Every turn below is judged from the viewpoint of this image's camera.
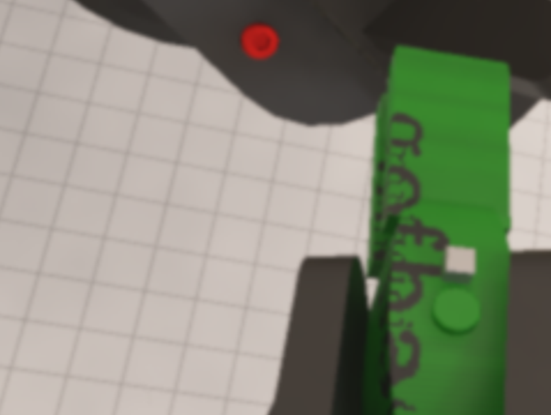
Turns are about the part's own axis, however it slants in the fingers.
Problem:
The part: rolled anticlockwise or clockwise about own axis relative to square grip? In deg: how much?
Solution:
clockwise, 18°
